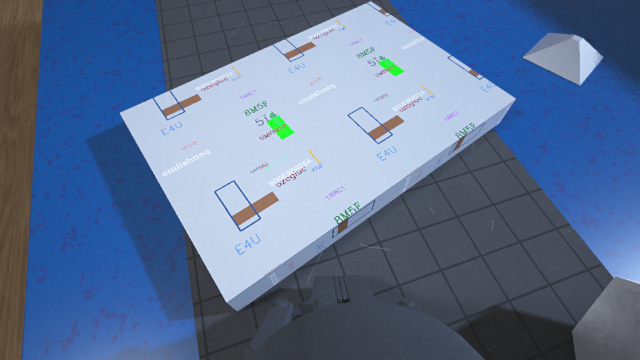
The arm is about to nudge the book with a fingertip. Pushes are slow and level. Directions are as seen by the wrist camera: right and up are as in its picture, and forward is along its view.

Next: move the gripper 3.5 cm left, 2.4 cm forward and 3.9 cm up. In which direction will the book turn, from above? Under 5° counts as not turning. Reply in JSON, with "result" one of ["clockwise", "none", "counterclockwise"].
{"result": "clockwise"}
